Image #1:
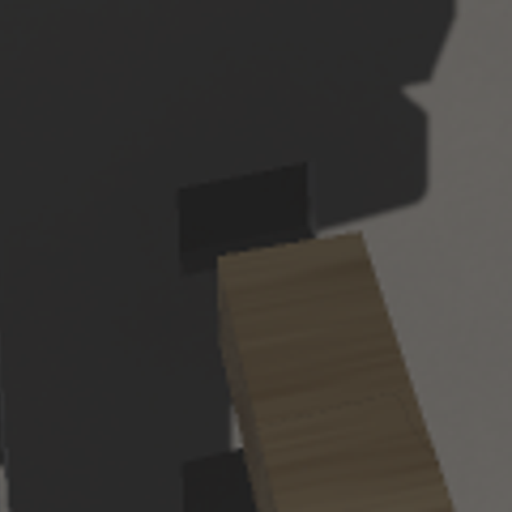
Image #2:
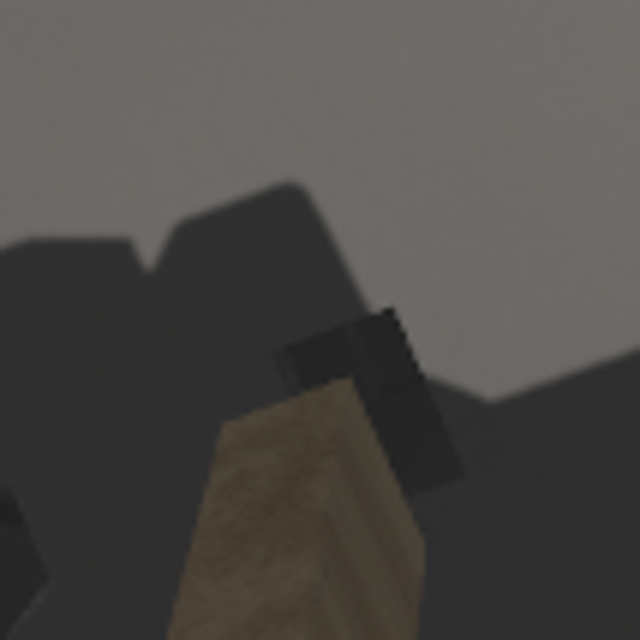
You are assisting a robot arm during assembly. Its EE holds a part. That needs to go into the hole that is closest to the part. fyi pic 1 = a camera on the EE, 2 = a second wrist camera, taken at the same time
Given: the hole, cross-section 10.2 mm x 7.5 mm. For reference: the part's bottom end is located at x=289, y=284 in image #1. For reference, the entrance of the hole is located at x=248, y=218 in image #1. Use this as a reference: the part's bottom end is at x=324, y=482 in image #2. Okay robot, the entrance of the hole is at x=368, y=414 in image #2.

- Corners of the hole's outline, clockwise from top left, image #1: x=177, y=188, x=316, y=160, x=317, y=246, x=180, y=276
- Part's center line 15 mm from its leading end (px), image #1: x=333, y=443
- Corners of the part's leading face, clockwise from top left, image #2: x=223, y=421, x=349, y=373, x=426, y=544, x=300, y=591
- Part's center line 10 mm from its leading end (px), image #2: x=305, y=588
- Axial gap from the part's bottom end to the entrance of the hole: 9.1 mm
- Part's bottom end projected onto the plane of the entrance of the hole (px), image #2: x=348, y=406
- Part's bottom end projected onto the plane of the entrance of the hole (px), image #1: x=259, y=205
